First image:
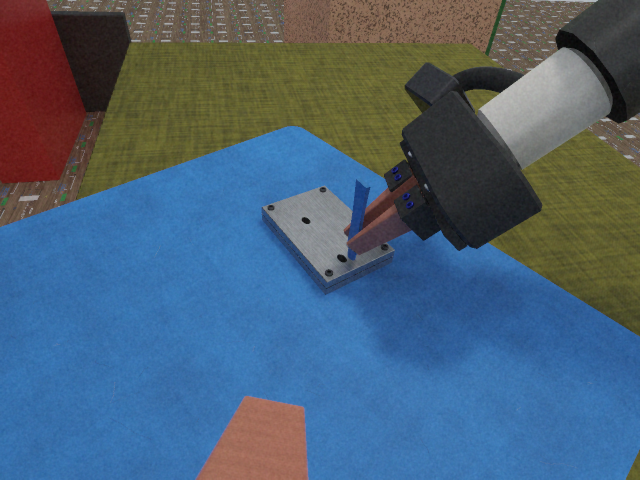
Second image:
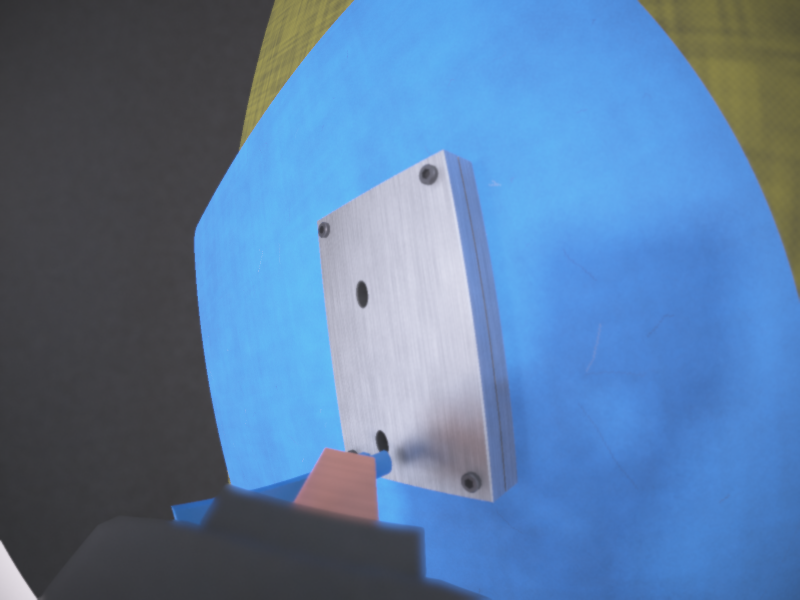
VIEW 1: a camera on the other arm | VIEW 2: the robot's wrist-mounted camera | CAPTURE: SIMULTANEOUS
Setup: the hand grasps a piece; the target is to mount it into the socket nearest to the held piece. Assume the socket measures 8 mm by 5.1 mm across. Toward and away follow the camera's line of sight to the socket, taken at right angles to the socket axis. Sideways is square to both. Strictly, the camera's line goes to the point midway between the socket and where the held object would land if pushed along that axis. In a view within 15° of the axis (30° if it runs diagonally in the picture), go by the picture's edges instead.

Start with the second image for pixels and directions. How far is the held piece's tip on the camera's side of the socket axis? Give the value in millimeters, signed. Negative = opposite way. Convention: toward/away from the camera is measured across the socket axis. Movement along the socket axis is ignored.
2.5
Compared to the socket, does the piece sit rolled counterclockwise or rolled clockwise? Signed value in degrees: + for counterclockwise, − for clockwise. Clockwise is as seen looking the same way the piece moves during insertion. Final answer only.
-3
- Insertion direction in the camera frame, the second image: [0.71, -0.02, 0.71]
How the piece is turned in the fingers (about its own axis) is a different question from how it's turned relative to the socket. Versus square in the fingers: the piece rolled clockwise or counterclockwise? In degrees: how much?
25 deg counterclockwise
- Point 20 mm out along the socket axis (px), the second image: (329, 461)
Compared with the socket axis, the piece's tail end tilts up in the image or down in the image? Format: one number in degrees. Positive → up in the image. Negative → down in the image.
0
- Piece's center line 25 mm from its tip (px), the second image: (316, 488)
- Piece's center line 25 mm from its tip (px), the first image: (355, 229)
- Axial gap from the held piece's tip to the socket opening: 3.0 mm
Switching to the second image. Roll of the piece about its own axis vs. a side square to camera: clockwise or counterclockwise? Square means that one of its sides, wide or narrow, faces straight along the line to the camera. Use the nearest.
Clockwise
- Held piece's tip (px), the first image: (351, 257)
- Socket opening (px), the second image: (382, 443)
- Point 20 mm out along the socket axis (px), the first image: (344, 237)
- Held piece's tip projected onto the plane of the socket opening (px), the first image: (350, 260)
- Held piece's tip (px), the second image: (386, 461)
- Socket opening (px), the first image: (341, 258)
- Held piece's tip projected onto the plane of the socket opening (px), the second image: (394, 458)
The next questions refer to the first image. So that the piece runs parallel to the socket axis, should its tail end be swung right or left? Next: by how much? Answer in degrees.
0 deg
